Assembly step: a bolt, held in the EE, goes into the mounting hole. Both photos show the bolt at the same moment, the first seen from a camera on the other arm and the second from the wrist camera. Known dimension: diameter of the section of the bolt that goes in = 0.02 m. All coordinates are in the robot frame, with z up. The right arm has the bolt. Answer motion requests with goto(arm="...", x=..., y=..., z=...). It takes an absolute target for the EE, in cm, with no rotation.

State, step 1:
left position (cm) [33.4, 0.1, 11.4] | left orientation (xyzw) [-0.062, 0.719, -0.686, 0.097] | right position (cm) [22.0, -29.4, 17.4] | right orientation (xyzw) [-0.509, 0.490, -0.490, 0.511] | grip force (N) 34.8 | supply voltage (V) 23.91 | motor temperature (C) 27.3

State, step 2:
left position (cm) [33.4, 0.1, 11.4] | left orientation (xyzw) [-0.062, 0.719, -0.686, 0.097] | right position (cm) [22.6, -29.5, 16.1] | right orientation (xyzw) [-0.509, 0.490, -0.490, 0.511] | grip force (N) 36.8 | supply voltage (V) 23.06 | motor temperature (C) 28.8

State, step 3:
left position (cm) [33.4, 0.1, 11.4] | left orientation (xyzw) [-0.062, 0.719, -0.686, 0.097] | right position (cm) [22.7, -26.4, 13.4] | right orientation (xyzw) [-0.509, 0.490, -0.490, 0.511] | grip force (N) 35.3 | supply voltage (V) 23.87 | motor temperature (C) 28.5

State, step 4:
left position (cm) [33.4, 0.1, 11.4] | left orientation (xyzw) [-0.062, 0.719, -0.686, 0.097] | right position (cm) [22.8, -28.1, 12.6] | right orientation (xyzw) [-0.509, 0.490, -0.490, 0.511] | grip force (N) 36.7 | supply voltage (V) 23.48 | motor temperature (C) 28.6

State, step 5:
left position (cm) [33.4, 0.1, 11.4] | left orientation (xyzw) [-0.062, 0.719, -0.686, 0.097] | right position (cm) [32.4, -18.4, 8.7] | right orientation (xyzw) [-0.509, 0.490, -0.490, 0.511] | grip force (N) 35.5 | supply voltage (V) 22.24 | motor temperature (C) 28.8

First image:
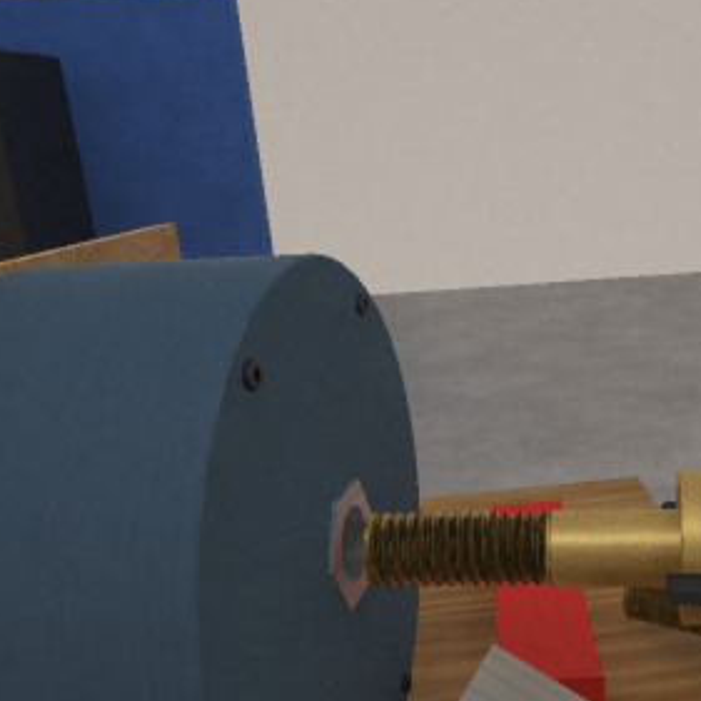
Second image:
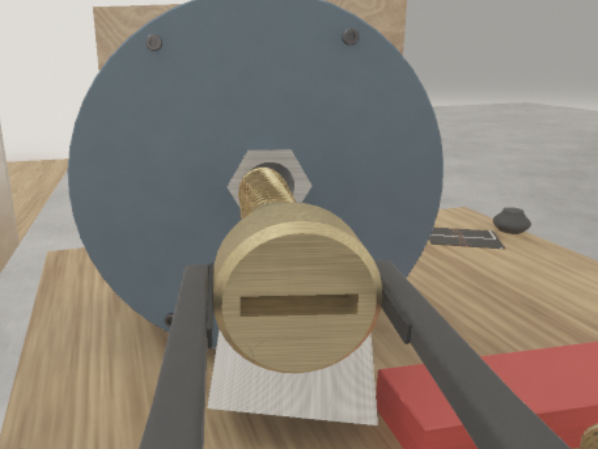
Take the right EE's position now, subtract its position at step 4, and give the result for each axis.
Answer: [9.6, 9.7, -3.9]
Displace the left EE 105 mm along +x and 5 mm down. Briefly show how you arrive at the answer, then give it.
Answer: Now at [33.4, 0.1, 11.4]
Move by [10.5, 0.0, -0.5]
x: 33.4 + 10.5 = 43.9
y: 0.1 + 0.0 = 0.1
z: 11.4 - 0.5 = 10.9
Answer: goto(arm="left", x=43.9, y=0.1, z=10.9)
